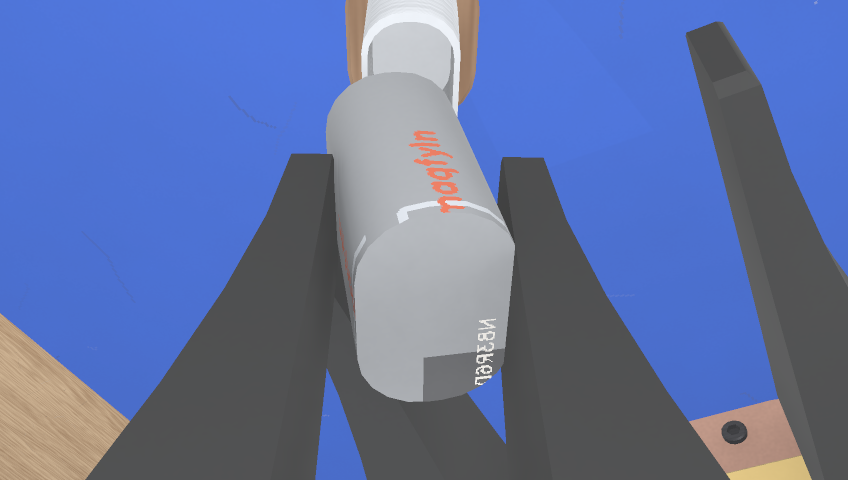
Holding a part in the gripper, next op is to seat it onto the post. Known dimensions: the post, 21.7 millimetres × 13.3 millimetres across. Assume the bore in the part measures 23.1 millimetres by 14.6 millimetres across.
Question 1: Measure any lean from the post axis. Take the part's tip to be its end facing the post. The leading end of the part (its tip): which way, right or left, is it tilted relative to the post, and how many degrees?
Left, 10°
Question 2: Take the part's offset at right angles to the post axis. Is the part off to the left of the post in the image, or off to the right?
It's off to the left.
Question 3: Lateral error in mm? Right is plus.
-2.2 mm
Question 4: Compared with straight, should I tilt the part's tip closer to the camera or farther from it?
Closer to the camera.
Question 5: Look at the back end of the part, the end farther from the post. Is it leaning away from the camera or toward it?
Toward it
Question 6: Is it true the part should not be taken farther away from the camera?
Yes
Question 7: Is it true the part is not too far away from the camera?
No
